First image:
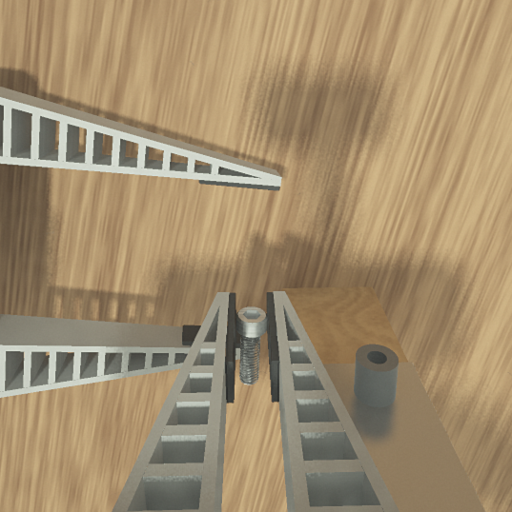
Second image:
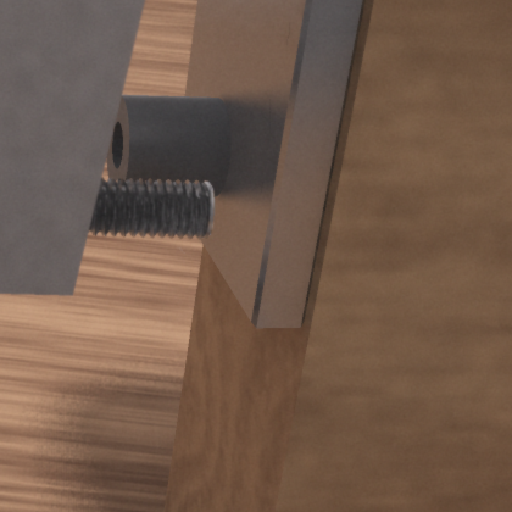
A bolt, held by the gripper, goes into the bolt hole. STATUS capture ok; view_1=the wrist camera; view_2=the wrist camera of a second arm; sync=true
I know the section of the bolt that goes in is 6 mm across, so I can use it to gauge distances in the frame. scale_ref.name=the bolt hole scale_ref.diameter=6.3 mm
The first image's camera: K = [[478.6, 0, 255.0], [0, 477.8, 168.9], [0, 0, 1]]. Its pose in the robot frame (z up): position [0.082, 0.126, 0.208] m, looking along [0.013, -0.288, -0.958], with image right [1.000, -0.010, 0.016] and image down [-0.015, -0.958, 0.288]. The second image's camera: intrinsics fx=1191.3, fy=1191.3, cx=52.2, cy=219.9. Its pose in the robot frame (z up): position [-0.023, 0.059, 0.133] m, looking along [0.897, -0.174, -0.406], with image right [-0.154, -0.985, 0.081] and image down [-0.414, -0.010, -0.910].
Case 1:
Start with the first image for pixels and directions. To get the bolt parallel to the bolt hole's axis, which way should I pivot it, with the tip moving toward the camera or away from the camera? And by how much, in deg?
Away, 0.5 deg
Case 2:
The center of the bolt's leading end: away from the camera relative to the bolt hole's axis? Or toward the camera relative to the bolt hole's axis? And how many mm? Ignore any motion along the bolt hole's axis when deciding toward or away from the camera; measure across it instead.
Toward, 15 mm
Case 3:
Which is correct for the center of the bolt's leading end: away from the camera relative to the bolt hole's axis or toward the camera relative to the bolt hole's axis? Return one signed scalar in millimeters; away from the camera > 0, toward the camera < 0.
-15
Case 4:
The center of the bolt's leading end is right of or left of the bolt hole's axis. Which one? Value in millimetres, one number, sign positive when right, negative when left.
-39
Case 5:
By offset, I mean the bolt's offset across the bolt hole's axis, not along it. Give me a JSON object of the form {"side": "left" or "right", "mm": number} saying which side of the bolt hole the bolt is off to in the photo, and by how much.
{"side": "left", "mm": 39}
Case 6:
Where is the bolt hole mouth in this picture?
(377, 357)
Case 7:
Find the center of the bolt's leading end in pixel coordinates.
(249, 378)
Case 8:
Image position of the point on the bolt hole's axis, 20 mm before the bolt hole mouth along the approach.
(381, 303)
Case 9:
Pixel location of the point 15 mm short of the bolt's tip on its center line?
(250, 336)
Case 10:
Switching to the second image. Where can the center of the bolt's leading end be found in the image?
(208, 210)
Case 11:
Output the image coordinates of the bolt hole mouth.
(117, 145)
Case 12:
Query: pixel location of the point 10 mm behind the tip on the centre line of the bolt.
(109, 207)
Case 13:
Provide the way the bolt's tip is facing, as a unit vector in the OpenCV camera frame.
[0.99, 0.03, 0.13]
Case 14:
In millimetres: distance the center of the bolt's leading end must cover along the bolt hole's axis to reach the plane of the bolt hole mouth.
0 mm
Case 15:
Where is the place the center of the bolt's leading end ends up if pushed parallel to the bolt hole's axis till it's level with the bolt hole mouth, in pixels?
(210, 210)
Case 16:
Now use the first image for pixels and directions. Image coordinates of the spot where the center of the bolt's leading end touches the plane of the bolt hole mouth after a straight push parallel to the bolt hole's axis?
(249, 379)
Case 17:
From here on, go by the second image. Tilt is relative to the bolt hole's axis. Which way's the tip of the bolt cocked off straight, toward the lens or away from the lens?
Toward
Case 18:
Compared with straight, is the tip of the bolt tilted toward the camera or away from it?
The tip is tilted 2.8° toward the camera.
